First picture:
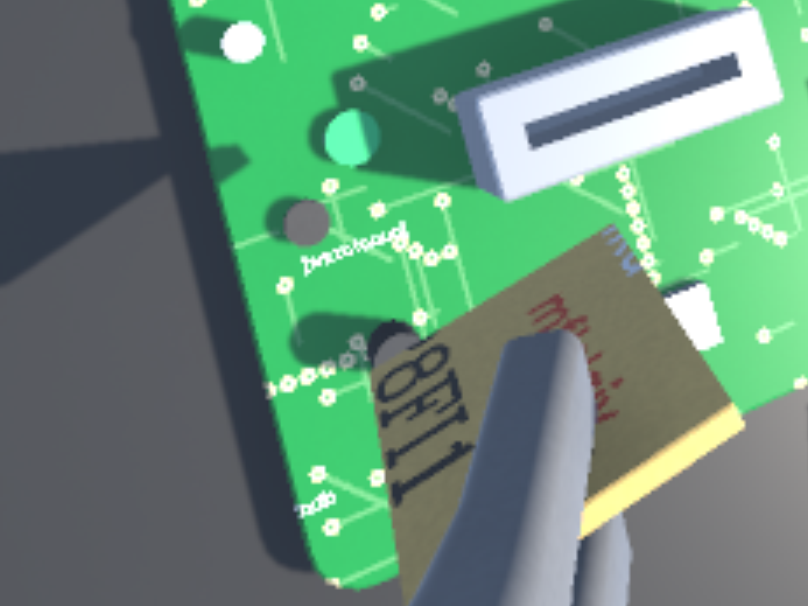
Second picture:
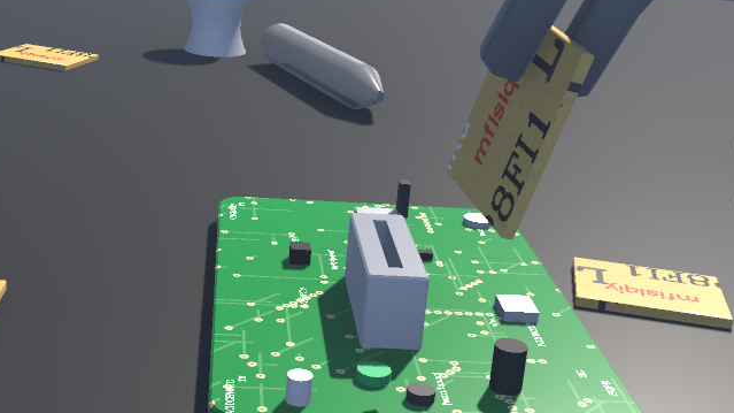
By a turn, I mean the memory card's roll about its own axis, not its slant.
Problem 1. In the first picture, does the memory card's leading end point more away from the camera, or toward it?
Away
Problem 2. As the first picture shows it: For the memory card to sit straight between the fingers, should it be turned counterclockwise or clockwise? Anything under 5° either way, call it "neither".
Clockwise
